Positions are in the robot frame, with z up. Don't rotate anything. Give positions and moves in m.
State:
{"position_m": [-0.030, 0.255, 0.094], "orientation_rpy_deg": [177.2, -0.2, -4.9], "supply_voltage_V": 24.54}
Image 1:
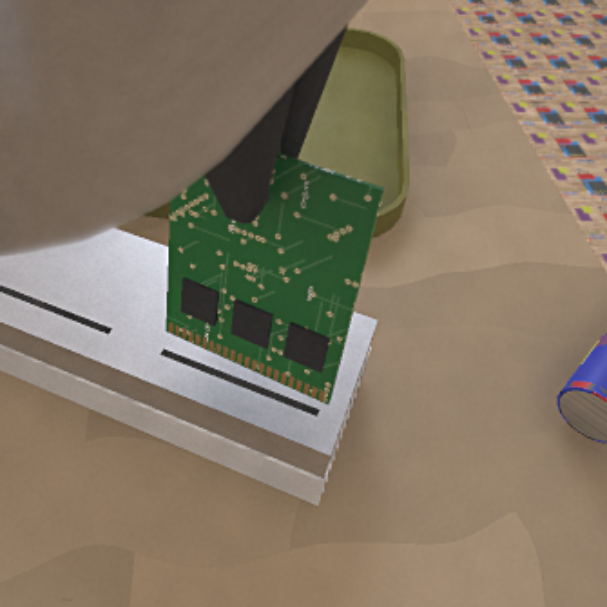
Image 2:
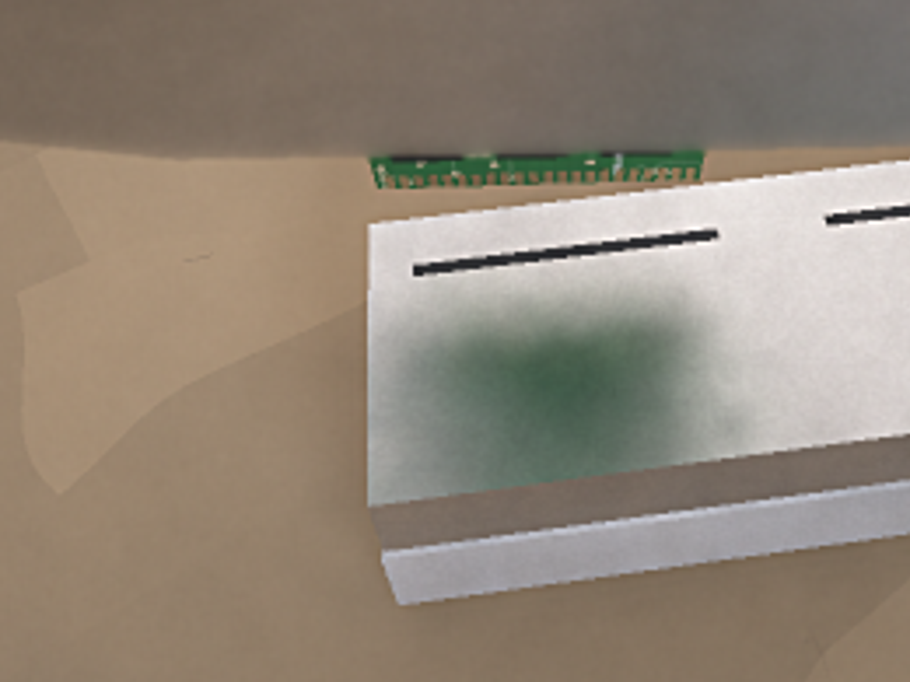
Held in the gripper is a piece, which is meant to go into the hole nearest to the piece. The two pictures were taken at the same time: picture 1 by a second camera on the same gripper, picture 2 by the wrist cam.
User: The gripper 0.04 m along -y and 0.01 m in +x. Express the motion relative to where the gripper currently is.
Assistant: [0.010, -0.040, 0.000]
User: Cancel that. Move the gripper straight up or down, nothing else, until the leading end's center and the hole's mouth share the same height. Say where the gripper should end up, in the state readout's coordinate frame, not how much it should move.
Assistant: [-0.030, 0.255, 0.080]
